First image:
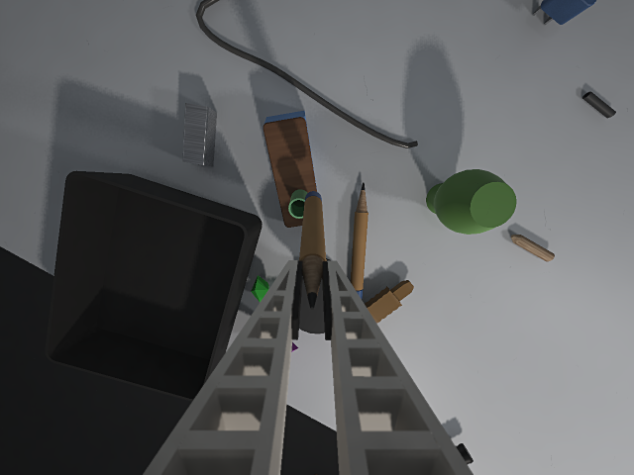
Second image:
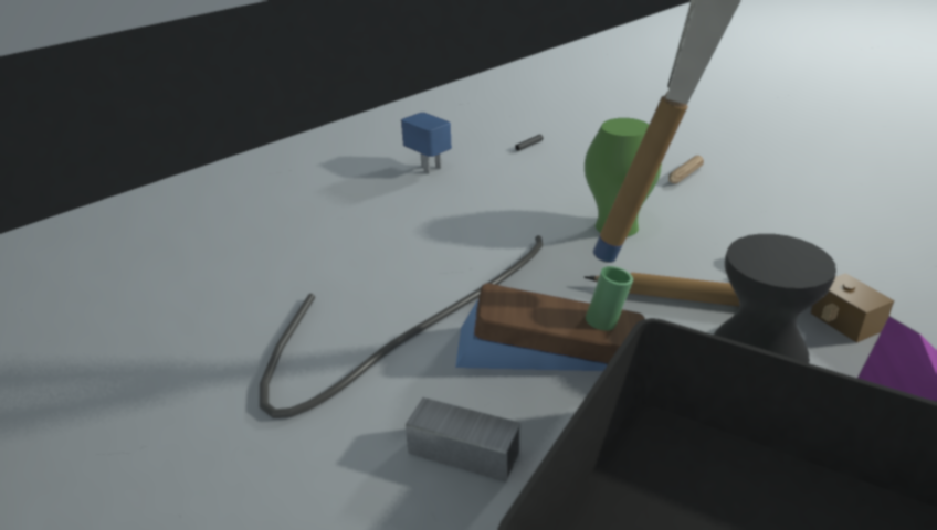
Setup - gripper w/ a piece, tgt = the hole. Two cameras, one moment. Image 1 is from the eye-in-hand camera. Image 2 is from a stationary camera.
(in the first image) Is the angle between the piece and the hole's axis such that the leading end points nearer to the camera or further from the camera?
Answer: nearer

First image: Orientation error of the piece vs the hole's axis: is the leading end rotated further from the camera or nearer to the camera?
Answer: nearer

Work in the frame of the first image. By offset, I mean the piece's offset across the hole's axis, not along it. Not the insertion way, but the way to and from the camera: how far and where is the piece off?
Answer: 9.3 mm too close to the camera

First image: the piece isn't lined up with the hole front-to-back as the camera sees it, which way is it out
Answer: forward, toward the camera
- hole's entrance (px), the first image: (299, 208)
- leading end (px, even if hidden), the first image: (313, 198)
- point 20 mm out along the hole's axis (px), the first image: (297, 216)
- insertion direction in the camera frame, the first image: [-0.02, -0.41, 0.91]
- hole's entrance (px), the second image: (617, 275)
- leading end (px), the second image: (603, 256)
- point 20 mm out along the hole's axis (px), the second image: (628, 242)
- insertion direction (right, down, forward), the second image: [-0.18, 0.82, 0.55]
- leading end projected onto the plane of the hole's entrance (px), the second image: (602, 259)
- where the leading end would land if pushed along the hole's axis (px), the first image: (313, 198)
